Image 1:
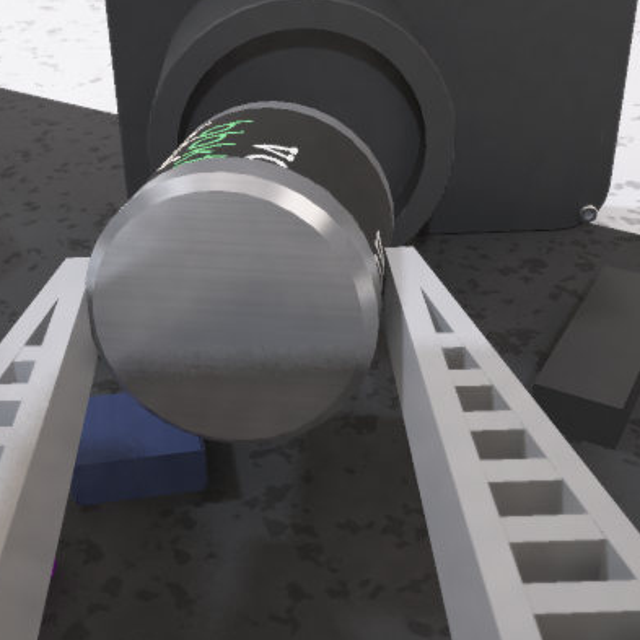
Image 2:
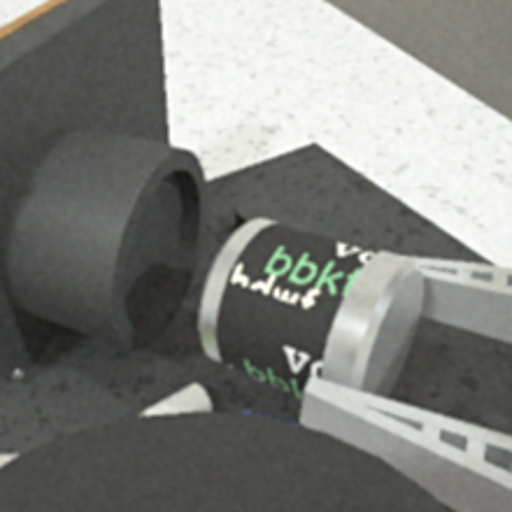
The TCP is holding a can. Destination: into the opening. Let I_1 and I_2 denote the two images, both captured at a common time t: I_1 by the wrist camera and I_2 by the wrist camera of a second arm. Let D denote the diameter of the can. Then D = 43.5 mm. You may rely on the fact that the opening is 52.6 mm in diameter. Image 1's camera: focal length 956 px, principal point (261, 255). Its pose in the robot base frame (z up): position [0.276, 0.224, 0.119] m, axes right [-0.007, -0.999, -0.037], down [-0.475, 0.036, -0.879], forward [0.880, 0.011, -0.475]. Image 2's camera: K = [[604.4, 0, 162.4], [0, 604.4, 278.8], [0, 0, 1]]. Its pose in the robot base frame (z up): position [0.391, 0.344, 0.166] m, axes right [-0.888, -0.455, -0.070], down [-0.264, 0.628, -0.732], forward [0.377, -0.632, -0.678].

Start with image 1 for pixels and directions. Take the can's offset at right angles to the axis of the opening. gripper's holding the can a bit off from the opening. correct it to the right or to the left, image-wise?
to the right
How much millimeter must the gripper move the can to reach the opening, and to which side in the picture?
6 mm to the right
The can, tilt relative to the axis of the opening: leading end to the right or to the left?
Right
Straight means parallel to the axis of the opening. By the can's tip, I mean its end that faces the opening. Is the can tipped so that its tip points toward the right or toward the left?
Its tip points toward the right.
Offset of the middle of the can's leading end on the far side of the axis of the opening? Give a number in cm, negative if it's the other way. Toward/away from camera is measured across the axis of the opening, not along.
0.1
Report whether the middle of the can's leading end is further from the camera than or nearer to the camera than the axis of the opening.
Further
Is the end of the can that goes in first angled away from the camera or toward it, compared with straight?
away
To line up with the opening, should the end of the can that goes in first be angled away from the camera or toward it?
toward
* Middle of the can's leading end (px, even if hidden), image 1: (277, 213)
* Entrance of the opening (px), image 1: (301, 151)
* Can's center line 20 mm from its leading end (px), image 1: (258, 253)
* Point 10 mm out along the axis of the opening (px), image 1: (303, 170)
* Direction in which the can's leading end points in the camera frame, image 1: [0.18, -0.37, 0.91]
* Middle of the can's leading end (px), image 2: (238, 289)
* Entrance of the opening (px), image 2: (166, 252)
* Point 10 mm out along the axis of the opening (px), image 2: (194, 260)
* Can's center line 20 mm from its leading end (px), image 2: (299, 311)
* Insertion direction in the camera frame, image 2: [-0.89, -0.26, 0.38]
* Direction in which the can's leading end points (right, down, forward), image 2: [-0.78, -0.29, 0.56]
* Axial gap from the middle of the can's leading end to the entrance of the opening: 2.7 cm
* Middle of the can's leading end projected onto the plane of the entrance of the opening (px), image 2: (158, 266)
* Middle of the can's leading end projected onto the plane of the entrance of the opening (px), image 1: (274, 158)
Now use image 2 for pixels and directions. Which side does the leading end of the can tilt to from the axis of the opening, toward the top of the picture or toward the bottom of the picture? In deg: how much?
Up, 3°
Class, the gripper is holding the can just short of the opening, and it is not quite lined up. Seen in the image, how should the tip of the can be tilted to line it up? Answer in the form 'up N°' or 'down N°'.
down 3°
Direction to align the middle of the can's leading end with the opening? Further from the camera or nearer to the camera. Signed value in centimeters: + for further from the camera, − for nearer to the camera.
0.3
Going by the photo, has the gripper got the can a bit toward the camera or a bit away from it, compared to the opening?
A bit toward the camera, 3 mm.
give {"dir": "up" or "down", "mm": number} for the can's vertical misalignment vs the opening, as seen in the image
{"dir": "down", "mm": 5}
